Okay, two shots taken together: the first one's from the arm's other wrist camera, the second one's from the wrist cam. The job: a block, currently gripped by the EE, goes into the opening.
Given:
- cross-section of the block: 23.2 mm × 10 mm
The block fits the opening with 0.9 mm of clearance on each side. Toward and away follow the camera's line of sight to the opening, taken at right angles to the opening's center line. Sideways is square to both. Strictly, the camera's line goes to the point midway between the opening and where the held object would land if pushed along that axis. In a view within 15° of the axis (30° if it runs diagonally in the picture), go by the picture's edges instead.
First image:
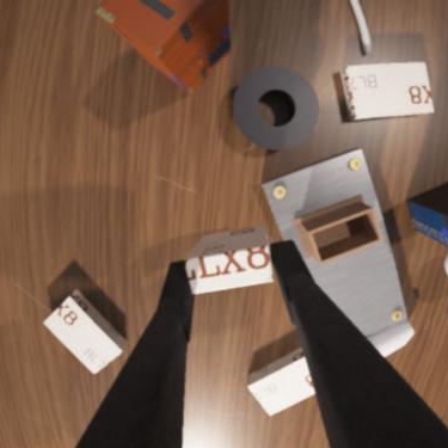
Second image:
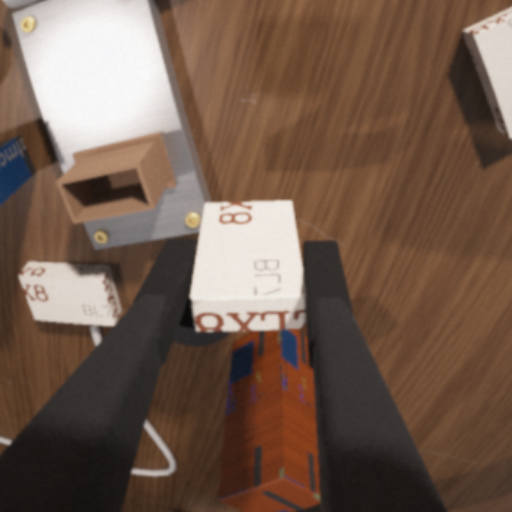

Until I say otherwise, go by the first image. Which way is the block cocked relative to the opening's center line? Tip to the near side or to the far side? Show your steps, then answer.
Tip at (237, 243)
30 mm back along its center line: (231, 263)
If it were straight, that would be at (237, 268)
The difference has a component of 7.5 px to the near side
At about 3.31 px/mm, that's 7.5 / 3.31 = 2.3 mm
Its tail end leans asin(2.3 / 30) = 4° that way, so its tip points to the far side
=> far side

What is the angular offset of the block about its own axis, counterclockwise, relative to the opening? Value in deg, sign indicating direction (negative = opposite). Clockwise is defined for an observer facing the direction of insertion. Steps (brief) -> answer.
Across its tip, its midline runs from (207, 248) to (266, 238)
Matched to the opening, that would run from (209, 253) to (265, 232)
So it's rolled about 12° clockwise
=> -12

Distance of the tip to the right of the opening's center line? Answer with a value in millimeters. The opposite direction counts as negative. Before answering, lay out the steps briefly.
Tip at (237, 243), opening at (346, 236)
Gap along the axis ≈ 2.6 mm
Pushed straight in, it lands at (237, 241)
Its miss has a component of 96.6 px left
Scale that way ≈ 2.63 px/mm
Offset = 96.6 / 2.63 = 36.7 mm
=> -36.7

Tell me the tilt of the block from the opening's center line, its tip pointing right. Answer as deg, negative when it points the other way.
+1
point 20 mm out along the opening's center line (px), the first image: (362, 250)
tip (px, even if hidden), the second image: (248, 217)
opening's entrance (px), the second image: (104, 195)
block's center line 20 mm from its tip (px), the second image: (248, 261)
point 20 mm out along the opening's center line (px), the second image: (78, 229)
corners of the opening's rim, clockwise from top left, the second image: (60, 184), (136, 168), (149, 205), (75, 219)
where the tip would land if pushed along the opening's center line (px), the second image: (249, 212)

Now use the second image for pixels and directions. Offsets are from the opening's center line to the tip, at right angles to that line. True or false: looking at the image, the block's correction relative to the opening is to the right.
False

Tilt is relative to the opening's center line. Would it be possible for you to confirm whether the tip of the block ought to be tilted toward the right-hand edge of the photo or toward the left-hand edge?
It ought to be tilted toward the right-hand edge.
